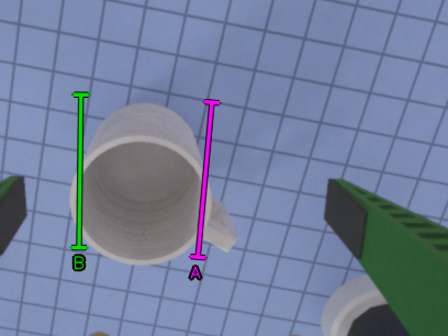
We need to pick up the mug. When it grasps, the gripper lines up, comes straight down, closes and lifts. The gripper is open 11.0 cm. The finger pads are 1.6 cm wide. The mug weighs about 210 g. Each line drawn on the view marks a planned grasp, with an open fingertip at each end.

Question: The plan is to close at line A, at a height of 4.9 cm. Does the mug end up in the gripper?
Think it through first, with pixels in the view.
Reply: Open fingertips: (197, 257) and (211, 102)
Way in: clear.
The fingers overlap it by 2.8 cm from their tips.
Width at the pads: 5.4 cm
Once gripped, the pads press on it head-on.
Weight: about 210 g
Center of mass: (149, 175), 3.3 cm horizontally from the middle of where it's gripped
The pads can hold that.
Answer: Yes
